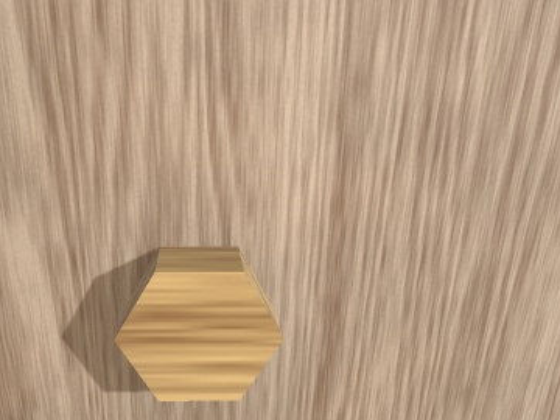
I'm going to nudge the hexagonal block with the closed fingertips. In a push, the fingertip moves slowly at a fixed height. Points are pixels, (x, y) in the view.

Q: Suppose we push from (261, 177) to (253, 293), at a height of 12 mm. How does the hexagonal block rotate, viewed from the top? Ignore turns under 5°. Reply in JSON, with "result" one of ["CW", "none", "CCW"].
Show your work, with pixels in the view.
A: In the view, it goes mostly down.
The center of mass is at (199, 322). Projected to the push's height, it's at (199, 329).
The push's line passes right of the center of mass.
Pushing down, right of the center of mass, turns it clockwise.
Answer: {"result": "CW"}
